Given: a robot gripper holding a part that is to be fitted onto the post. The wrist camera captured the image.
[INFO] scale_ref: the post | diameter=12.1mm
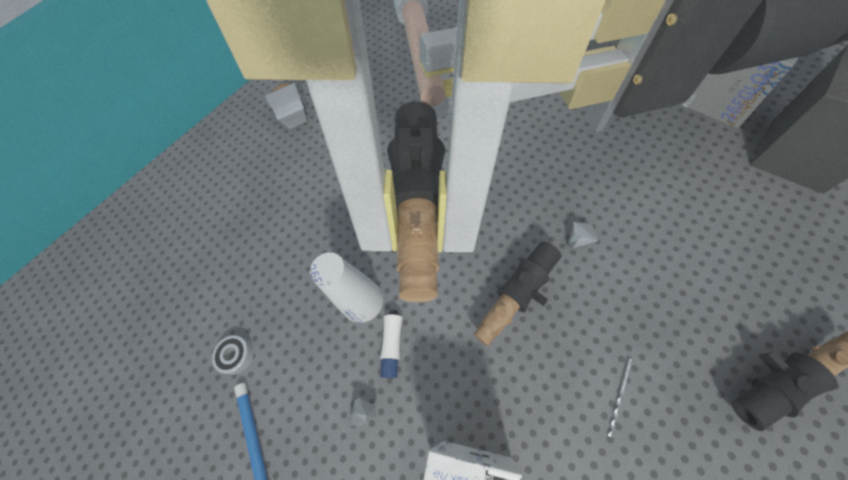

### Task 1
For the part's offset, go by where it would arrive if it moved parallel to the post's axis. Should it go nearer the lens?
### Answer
Yes

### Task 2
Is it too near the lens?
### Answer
No

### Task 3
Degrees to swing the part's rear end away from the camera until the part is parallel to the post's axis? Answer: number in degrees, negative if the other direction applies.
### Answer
1.4

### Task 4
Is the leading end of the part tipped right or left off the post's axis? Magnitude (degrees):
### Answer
right, 7.6°

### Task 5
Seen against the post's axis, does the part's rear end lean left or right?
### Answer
left

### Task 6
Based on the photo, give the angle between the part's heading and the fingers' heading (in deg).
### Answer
89.5°

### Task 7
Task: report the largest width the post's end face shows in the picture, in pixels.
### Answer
25 px

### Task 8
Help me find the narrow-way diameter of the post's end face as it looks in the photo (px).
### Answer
20 px

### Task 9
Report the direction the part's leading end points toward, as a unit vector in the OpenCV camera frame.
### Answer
[-0.03, -0.87, 0.49]

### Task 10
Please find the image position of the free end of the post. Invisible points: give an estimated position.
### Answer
[433, 96]

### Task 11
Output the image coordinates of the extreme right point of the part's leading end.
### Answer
[436, 114]

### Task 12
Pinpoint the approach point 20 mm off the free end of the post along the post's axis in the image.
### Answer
[440, 126]

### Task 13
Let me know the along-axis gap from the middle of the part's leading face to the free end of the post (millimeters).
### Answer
3 mm

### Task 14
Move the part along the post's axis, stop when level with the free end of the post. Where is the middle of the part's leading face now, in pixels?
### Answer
[415, 113]

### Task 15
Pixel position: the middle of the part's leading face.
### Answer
[415, 117]
